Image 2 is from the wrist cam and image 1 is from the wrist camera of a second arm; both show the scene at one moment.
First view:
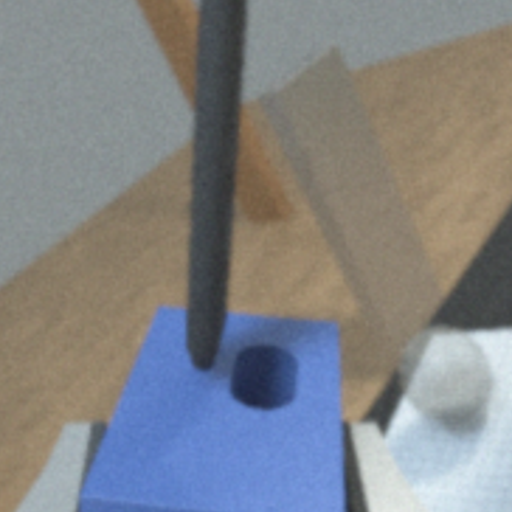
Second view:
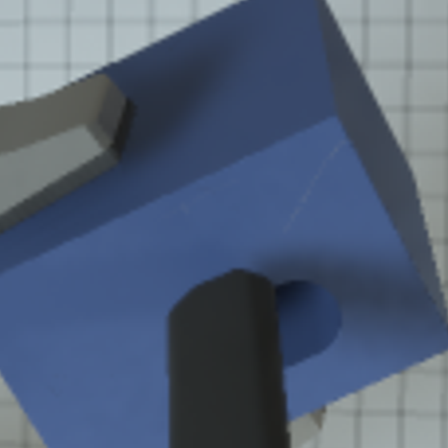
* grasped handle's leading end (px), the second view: [220, 288]
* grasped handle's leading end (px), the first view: [205, 356]
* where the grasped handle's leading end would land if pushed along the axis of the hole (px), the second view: [219, 275]
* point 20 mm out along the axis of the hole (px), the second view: [277, 430]
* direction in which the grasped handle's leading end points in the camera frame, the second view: [-0.05, -0.53, 0.85]
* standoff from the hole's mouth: 2.9 mm
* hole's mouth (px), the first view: [264, 375]
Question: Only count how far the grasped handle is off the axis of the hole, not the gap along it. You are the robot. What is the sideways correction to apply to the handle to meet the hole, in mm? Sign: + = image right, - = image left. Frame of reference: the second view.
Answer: +4.3 mm
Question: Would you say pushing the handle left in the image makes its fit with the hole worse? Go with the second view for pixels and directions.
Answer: Yes
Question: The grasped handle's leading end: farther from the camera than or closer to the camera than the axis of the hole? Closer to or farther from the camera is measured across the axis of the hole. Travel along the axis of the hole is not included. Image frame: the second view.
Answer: closer
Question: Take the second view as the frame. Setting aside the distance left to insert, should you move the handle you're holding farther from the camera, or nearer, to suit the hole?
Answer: Farther
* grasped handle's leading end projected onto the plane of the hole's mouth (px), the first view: [204, 375]
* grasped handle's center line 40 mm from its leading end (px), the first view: [221, 50]
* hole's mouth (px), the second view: [267, 333]
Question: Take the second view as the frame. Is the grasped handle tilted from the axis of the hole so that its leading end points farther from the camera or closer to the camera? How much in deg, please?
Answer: closer, 1.8 degrees
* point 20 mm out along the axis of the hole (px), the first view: [273, 239]
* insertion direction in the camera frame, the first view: [-0.02, 0.91, 0.42]
